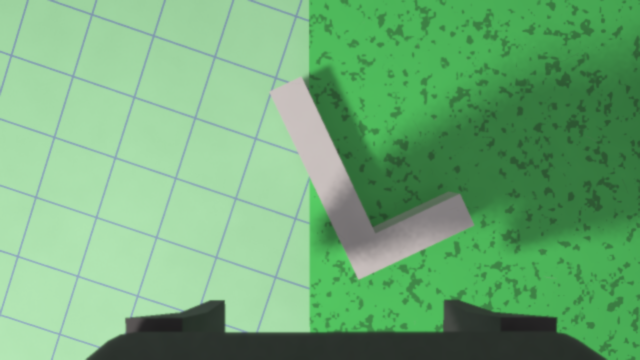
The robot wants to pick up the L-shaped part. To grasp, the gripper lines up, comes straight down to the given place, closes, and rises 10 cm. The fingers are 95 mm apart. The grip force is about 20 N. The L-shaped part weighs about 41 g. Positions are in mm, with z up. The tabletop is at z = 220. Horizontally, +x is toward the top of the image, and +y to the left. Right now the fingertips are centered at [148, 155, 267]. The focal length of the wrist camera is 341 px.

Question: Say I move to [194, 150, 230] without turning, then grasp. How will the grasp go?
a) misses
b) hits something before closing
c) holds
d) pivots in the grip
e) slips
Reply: b

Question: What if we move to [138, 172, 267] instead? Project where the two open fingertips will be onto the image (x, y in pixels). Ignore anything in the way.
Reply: [185, 340] and [403, 340]

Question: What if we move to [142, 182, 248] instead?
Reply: [181, 312] and [374, 312]

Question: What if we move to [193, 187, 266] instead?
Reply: [150, 213] and [369, 213]
